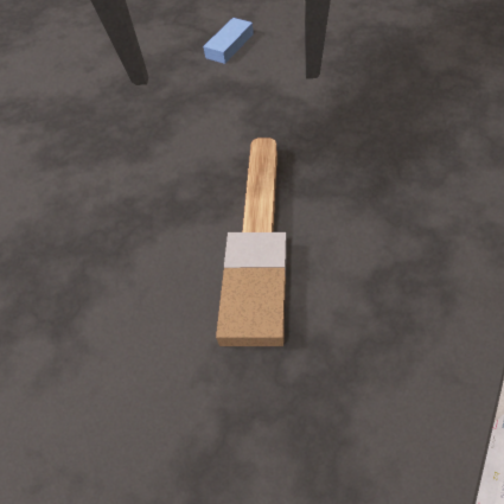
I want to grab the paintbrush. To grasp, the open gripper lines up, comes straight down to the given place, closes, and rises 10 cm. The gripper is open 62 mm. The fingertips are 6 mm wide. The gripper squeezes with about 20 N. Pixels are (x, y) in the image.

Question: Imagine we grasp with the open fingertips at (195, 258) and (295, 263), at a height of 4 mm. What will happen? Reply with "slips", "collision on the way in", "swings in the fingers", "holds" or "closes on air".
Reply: holds
